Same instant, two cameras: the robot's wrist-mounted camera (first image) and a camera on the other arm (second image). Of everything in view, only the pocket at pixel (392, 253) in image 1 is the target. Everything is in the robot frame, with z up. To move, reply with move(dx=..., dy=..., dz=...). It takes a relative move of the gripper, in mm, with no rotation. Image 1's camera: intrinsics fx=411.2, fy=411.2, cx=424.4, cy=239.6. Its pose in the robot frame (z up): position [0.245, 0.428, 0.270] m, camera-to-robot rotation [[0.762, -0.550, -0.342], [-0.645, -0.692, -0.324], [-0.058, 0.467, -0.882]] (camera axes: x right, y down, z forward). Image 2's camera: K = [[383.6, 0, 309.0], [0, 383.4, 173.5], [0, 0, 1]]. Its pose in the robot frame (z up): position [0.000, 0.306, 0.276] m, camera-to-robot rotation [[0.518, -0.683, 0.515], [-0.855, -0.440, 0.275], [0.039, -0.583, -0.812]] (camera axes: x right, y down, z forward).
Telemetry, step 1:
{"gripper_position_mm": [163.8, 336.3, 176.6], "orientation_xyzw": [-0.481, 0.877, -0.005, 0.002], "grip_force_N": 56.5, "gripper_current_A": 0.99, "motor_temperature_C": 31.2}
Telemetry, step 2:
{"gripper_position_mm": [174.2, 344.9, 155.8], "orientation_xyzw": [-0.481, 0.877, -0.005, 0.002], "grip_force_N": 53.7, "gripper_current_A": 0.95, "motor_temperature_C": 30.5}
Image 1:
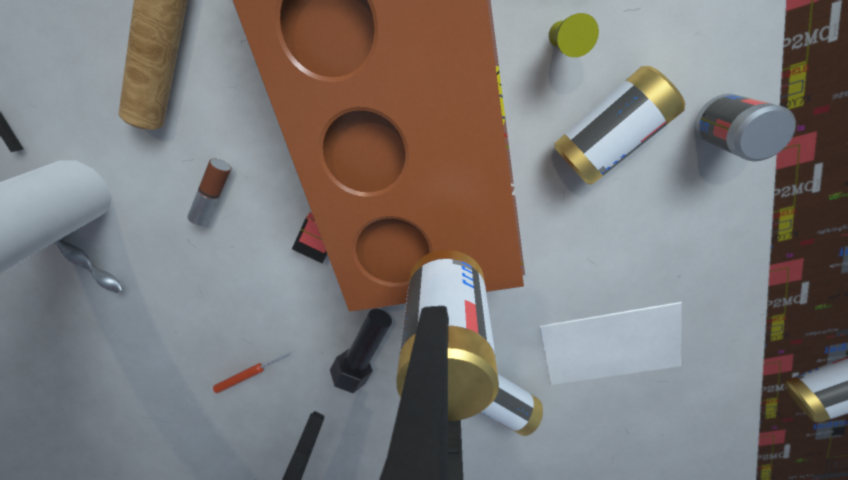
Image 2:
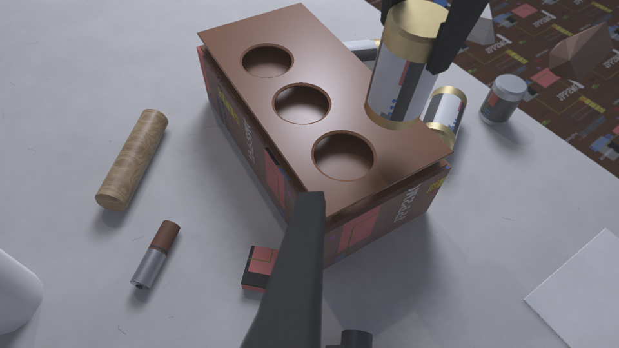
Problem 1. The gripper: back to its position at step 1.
move(dx=-10.4, dy=-8.6, dz=20.8)
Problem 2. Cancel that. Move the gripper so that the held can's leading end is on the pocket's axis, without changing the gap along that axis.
move(dx=-24.5, dy=16.6, dz=0.0)
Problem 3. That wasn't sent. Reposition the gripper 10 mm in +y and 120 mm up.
move(dx=0.0, dy=10.0, dz=120.0)
